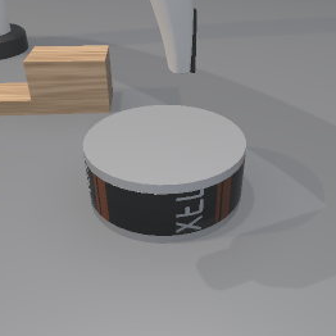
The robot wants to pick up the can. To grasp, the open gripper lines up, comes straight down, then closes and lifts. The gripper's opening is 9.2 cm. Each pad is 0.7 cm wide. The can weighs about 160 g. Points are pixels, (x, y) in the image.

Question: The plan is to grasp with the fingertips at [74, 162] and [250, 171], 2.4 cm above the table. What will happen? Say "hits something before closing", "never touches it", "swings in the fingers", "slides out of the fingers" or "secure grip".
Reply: secure grip
